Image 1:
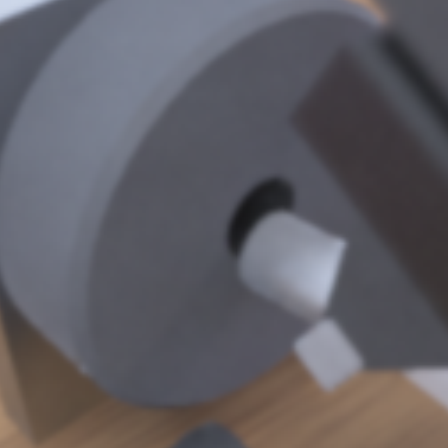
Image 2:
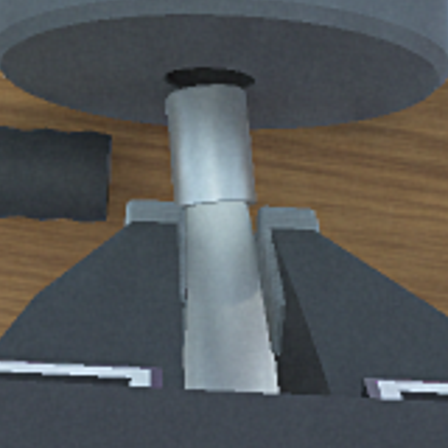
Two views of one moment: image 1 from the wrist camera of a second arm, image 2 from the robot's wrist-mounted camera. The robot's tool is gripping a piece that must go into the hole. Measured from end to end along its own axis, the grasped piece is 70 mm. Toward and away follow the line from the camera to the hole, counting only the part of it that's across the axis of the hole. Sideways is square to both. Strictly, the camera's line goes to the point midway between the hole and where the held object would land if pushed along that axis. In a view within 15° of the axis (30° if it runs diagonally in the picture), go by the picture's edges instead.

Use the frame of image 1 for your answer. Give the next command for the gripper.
Tilt the piece's back end 5° down in the image and 5° toward the camera, pivoting on its tip. Shift the piece 3.0 mm up in the image and 3.5 mm toward the camera. Then slide it straight in.

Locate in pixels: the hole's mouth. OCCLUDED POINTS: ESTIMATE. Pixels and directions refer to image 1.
x=261, y=219

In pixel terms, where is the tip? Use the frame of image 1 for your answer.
x=265, y=248

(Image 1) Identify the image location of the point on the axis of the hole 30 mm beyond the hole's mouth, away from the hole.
x=435, y=335

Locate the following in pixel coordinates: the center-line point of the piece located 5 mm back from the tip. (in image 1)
x=294, y=264

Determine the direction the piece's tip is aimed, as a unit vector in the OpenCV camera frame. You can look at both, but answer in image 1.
[-0.78, -0.41, 0.47]

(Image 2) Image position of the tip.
x=205, y=94

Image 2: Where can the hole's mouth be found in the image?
x=209, y=80

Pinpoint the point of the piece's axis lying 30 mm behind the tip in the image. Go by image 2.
x=225, y=310

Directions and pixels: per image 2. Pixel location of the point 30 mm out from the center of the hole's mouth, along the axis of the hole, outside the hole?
x=200, y=302

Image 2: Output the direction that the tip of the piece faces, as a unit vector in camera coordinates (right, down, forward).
[-0.08, -0.96, 0.26]

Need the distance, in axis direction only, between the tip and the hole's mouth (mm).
0.8 mm

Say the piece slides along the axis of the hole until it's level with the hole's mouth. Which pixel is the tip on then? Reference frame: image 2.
x=205, y=88

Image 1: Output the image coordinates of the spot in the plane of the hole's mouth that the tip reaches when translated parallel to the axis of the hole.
x=260, y=245
